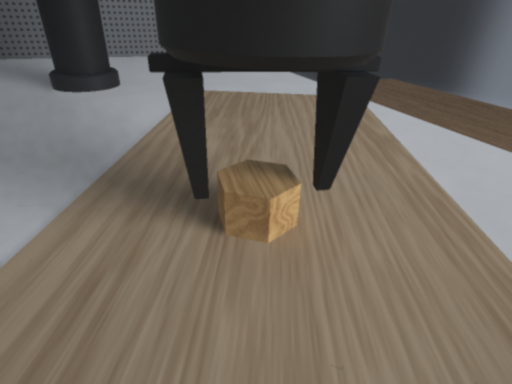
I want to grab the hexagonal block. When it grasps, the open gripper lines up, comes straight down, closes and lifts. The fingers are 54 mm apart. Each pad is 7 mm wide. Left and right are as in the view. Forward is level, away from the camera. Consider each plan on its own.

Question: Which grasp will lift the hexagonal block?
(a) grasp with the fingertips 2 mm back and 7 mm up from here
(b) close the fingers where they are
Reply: (b)
